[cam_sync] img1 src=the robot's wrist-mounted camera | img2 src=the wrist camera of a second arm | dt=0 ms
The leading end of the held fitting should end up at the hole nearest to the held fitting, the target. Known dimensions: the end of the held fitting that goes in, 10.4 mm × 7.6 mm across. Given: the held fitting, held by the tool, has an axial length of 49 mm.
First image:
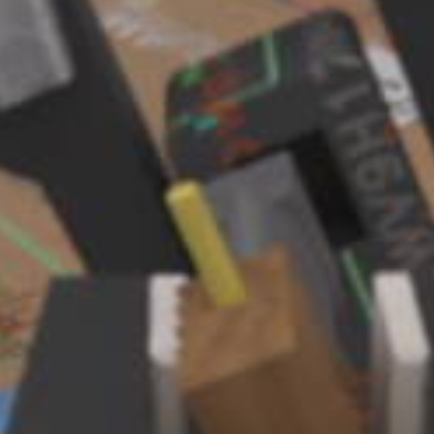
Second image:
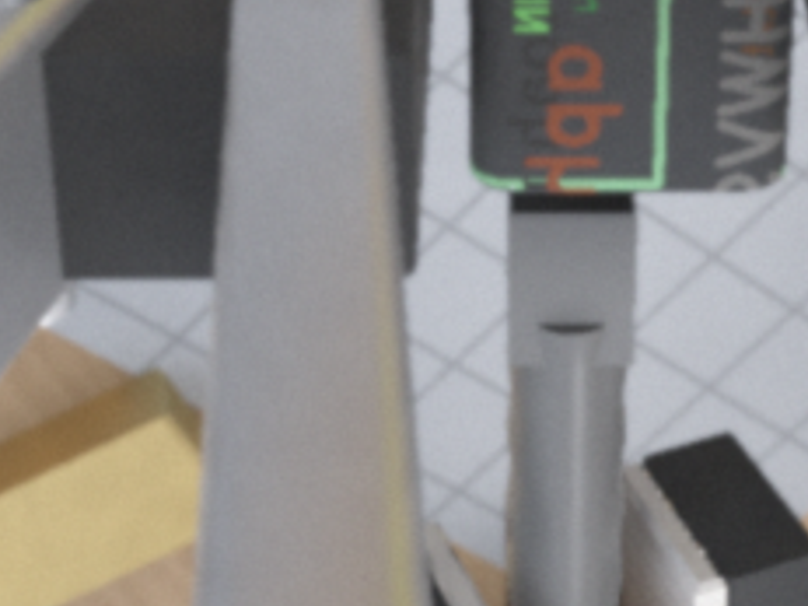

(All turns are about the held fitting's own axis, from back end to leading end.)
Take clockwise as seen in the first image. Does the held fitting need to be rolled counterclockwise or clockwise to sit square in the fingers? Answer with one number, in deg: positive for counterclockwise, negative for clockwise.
-23
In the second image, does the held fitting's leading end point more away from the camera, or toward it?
Toward
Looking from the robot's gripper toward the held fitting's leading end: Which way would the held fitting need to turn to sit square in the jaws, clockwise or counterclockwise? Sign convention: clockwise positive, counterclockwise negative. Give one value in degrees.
23
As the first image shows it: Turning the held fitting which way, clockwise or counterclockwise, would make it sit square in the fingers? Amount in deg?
23° clockwise
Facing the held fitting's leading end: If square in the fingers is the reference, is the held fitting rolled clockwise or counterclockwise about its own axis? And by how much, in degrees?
23° clockwise
